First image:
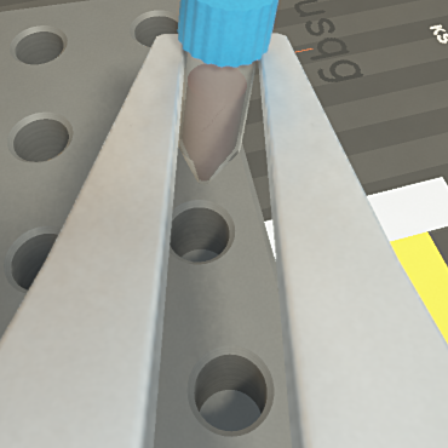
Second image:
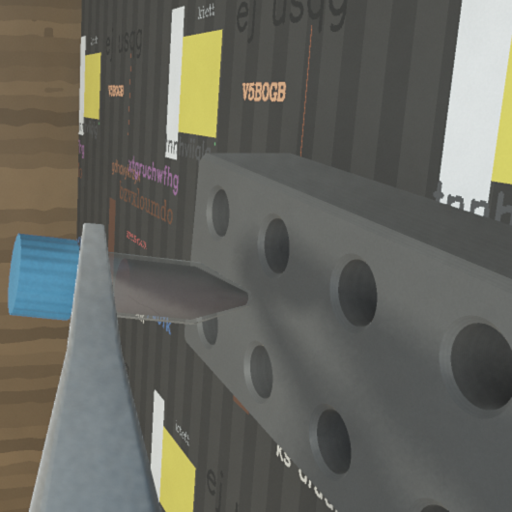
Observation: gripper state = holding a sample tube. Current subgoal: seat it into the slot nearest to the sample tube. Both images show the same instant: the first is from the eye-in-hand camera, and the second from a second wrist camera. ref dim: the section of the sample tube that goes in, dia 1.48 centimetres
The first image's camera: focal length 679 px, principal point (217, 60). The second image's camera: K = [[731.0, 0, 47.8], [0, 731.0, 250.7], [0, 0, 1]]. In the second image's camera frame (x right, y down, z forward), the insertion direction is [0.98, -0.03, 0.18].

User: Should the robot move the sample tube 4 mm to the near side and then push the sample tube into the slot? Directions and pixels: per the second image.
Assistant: No. That move goes the wrong way. Tilt the sample tube's back end 8° toward the bottom of the picture, pivoting on its tip. Shift the sample tube 4 mm to the far side. Then guide it straight in.
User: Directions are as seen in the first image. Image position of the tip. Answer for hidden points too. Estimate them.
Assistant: (203, 178)
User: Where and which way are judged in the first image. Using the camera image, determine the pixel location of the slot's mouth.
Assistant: (198, 230)
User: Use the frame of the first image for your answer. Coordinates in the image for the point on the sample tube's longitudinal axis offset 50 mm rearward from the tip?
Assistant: (227, 10)
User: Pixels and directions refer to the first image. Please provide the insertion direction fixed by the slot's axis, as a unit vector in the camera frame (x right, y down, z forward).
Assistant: [0.01, 0.71, 0.71]
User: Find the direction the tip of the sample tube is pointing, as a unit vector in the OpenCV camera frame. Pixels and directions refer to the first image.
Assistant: [-0.11, 0.76, 0.64]
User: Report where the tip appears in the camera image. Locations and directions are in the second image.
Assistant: (248, 298)
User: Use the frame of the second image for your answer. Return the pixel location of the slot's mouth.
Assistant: (352, 293)
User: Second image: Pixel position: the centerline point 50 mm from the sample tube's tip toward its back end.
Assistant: (42, 277)
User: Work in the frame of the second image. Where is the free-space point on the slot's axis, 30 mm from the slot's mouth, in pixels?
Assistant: (240, 297)
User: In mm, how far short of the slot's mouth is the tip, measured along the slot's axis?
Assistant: 30 mm
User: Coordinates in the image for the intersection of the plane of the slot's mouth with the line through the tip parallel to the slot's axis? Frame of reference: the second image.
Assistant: (362, 294)
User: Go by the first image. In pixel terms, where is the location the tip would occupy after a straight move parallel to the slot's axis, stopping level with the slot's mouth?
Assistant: (205, 243)
